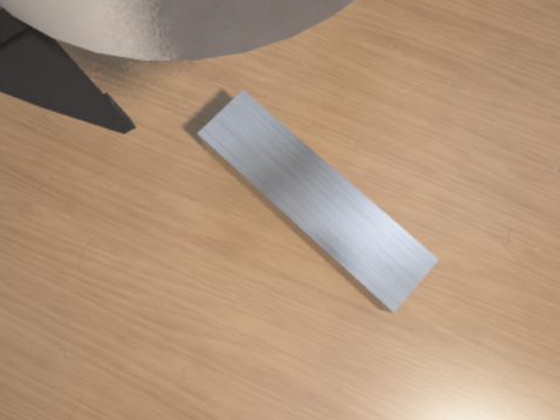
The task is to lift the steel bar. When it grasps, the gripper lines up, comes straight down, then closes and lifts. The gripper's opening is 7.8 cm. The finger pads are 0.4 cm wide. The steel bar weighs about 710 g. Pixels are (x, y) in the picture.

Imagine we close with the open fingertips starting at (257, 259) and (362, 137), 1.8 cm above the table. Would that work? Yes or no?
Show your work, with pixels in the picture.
Way in: clear.
The fingers overlap it by 0.6 cm from their tips.
Width at the pads: 3.0 cm
Once gripped, the pads press on it head-on.
Weight: about 710 g
Center of mass: (311, 200), 0.1 cm horizontally from the middle of where it's gripped
The pads can hold that.
Answer: Yes
